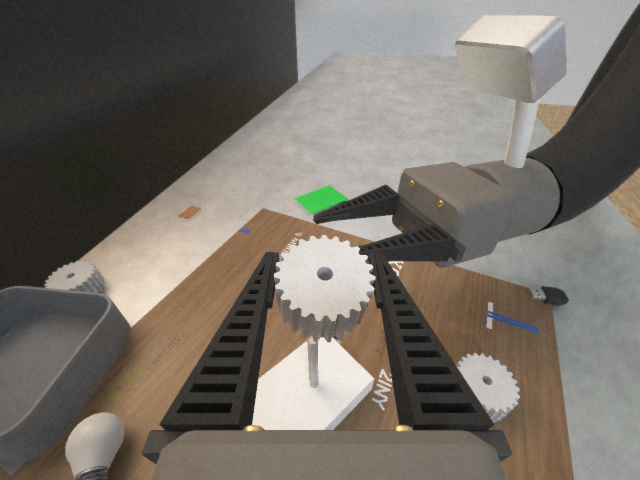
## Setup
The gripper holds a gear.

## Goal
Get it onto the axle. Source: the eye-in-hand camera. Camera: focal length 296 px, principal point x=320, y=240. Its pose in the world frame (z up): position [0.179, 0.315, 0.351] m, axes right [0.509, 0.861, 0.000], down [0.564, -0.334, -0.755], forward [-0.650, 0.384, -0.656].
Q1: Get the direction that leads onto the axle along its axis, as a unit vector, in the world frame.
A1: [0.00, 0.00, -1.00]
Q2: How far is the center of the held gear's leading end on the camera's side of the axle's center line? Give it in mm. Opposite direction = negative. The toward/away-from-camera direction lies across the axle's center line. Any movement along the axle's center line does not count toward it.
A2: +5.6
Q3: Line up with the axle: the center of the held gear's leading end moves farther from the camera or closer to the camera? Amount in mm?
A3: farther, 5.6 mm
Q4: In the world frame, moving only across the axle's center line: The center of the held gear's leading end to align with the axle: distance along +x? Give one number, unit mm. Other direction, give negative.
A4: -7.5
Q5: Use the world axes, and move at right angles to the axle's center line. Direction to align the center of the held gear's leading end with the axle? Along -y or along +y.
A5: -y
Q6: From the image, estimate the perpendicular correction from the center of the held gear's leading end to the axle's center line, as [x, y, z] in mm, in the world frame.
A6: [-7.5, -1.9, 0.0]
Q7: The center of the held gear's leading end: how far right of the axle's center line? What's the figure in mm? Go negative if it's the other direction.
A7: +5.3
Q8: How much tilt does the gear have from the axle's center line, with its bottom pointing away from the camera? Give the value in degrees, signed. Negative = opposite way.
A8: +10
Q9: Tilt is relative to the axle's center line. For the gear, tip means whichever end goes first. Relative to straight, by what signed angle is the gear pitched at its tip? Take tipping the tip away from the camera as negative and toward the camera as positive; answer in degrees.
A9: -10°
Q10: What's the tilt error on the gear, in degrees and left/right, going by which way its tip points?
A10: 3° left
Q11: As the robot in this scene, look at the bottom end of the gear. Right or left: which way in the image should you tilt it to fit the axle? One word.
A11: right
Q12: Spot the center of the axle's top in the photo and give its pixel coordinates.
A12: x=312, y=340
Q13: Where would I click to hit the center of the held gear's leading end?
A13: x=321, y=298
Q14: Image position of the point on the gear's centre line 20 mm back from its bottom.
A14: x=324, y=276
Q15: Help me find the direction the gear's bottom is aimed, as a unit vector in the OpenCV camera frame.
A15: [-0.06, 0.63, 0.77]
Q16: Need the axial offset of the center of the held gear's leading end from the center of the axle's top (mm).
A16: 48.0 mm
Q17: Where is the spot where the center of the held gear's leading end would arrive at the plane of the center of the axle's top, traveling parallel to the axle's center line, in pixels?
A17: x=321, y=348
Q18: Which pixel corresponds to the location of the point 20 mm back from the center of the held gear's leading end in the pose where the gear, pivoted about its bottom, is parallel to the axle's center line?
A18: x=322, y=270
